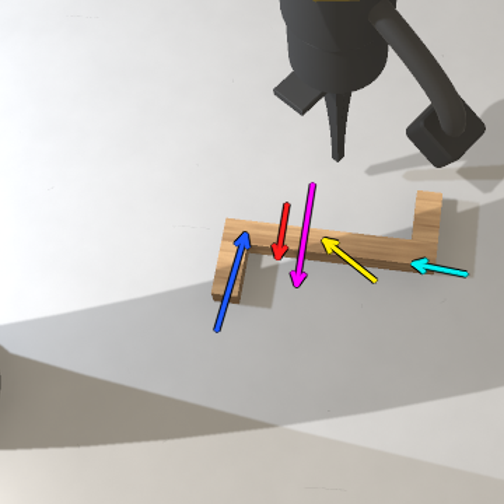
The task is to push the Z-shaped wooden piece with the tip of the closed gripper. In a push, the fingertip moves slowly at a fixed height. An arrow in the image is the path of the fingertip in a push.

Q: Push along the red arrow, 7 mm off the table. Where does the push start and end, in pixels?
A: From (286, 204) to (277, 257)

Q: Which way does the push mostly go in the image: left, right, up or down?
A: down

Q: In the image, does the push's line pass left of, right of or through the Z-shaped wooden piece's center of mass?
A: Left of it

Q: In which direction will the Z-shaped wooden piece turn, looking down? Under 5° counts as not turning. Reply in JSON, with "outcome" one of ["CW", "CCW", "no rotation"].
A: {"outcome": "CCW"}
